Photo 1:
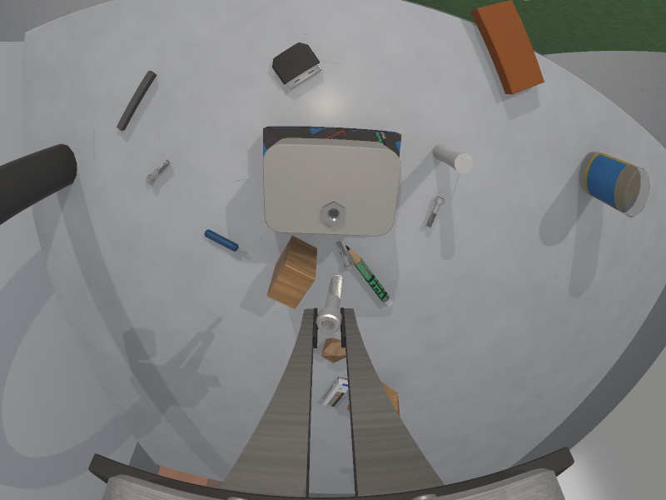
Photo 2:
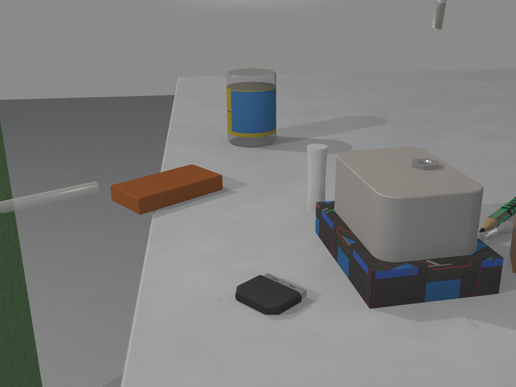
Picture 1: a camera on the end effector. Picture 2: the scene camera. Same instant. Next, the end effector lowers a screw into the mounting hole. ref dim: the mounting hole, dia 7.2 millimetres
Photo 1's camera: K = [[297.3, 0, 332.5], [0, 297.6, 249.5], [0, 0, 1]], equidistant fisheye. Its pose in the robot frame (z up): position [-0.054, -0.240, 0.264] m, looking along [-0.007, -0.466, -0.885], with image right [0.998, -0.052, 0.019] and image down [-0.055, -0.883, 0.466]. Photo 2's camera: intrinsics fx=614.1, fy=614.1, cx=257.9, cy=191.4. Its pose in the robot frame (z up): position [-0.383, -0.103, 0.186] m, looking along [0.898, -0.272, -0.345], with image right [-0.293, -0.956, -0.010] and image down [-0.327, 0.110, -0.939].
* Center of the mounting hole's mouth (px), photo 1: (333, 214)
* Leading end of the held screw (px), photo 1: (337, 279)
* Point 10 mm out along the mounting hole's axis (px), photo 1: (333, 219)
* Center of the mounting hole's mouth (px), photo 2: (425, 162)
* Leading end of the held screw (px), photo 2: (437, 28)
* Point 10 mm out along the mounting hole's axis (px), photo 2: (426, 147)
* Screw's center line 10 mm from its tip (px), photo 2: (439, 11)
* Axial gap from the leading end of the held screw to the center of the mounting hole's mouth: 83.1 mm
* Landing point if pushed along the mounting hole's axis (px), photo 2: (425, 162)
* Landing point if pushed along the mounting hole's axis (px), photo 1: (333, 214)

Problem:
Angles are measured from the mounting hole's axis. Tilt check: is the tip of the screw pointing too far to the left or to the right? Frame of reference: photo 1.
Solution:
right

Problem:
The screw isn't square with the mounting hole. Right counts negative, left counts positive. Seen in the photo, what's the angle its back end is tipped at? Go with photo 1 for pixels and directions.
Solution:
8°

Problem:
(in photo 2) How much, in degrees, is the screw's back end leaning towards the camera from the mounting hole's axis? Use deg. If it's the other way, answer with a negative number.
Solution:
+7
